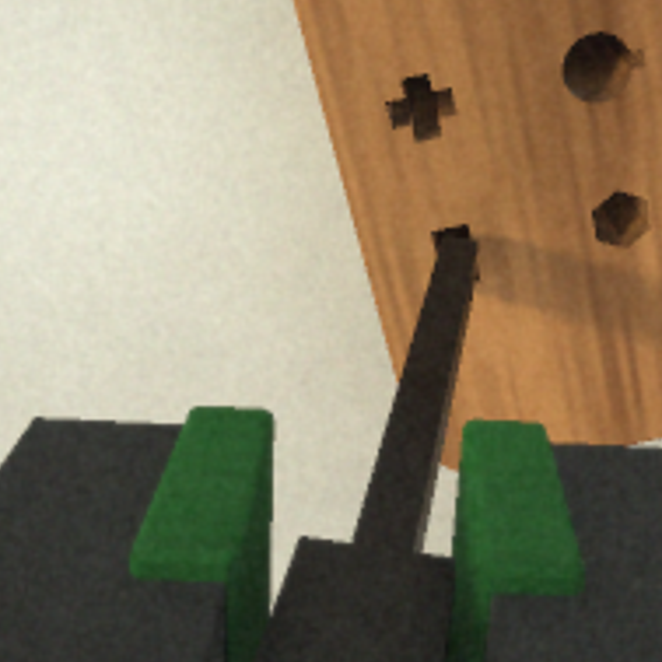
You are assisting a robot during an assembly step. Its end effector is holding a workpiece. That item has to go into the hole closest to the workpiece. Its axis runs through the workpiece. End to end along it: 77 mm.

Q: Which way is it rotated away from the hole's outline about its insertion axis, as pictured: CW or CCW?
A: CW
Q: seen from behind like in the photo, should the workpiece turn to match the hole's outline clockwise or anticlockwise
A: anticlockwise
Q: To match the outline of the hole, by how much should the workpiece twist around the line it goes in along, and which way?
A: Anticlockwise, 17°.
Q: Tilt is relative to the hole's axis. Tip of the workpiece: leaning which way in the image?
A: Right
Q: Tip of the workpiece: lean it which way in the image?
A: Left
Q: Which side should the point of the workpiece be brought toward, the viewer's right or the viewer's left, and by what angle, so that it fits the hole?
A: The viewer's left, 9°
